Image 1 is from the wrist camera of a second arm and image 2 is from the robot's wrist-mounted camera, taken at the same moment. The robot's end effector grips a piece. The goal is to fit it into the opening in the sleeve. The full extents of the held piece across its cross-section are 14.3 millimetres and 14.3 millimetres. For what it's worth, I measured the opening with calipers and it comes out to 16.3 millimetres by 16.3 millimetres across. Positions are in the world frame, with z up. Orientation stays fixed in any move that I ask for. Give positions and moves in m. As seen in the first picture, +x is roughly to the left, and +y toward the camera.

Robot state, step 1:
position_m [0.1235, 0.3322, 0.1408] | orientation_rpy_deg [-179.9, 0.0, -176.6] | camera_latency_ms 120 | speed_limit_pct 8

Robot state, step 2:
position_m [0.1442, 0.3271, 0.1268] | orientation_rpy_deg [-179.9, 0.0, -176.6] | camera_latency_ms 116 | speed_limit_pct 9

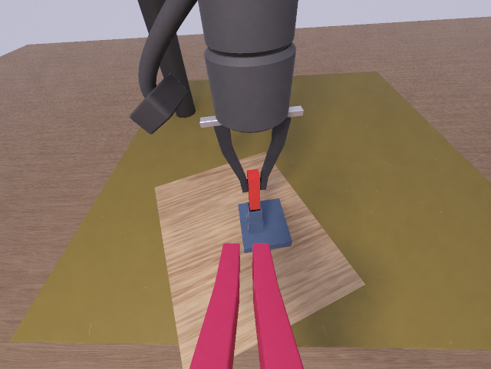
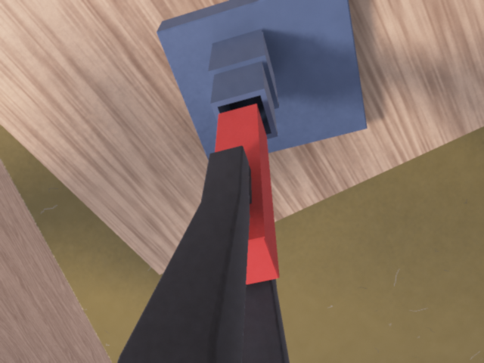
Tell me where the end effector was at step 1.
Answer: [0.1235, 0.3322, 0.1408]
